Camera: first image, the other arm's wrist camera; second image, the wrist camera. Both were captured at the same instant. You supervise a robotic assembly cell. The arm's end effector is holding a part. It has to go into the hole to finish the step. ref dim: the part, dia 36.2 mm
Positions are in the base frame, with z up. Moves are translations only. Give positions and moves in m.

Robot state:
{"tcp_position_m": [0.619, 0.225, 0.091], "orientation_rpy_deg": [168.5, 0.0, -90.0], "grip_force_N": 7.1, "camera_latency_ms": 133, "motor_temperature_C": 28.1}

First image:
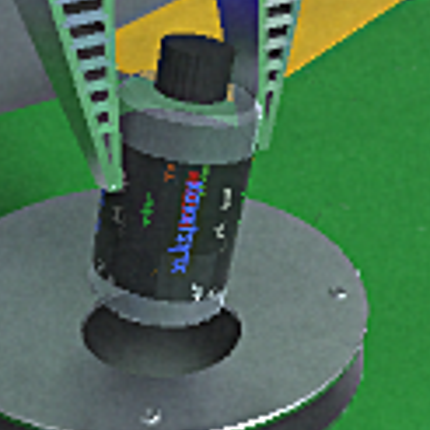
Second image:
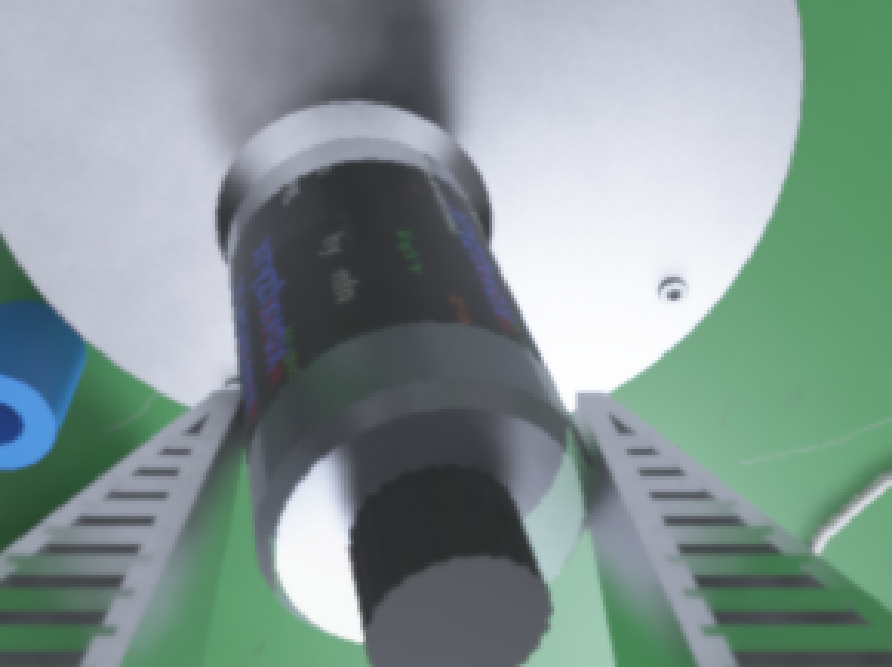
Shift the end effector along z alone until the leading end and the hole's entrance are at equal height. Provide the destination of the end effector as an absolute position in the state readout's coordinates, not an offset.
[0.619, 0.225, 0.082]
